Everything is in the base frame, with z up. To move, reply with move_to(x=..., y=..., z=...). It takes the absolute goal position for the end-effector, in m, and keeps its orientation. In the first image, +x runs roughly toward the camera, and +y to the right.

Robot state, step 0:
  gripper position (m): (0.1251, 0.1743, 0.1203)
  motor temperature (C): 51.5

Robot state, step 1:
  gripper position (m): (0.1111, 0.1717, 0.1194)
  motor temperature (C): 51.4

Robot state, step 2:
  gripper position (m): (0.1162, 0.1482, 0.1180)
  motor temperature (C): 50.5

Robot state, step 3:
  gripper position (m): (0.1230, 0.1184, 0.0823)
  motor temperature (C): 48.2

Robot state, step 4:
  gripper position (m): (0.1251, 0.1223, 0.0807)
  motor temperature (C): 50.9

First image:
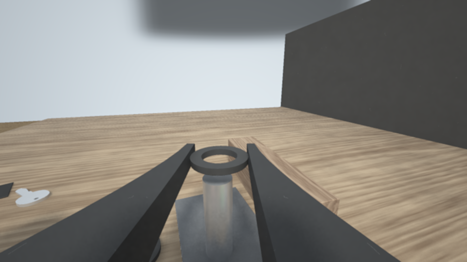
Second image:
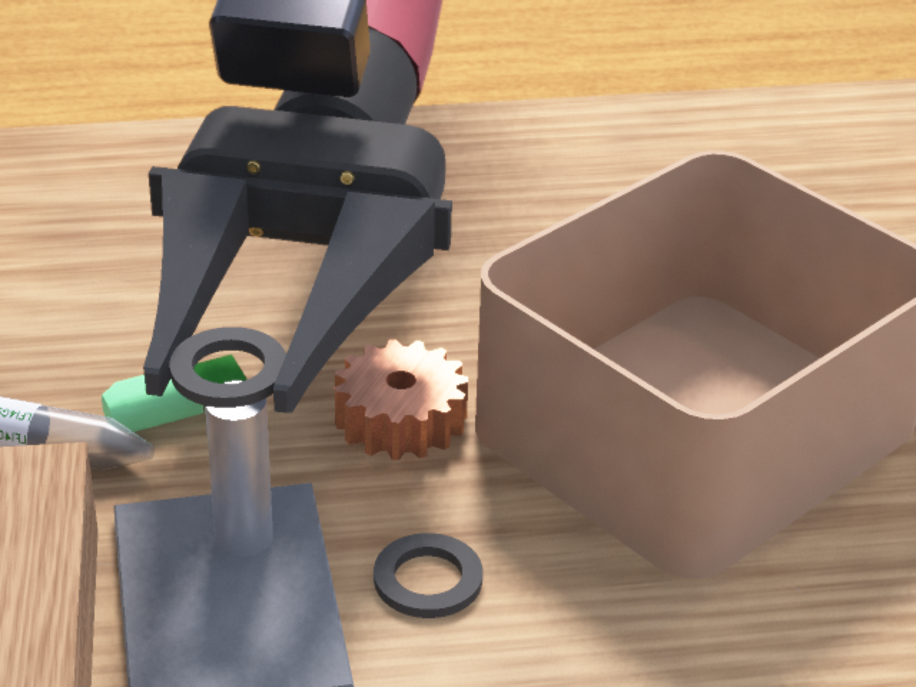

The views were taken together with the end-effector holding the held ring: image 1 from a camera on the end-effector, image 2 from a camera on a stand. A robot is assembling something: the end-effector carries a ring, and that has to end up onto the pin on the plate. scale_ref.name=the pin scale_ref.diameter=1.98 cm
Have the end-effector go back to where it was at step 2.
move_to(x=0.1162, y=0.1482, z=0.1180)
